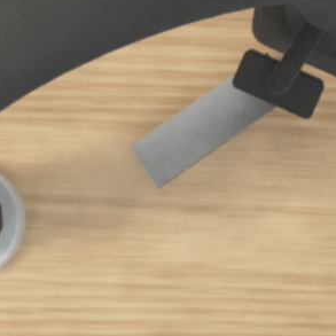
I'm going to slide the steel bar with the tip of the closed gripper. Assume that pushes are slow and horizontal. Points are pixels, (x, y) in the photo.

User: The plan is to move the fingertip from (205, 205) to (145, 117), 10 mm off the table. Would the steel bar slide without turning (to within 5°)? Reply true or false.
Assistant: false
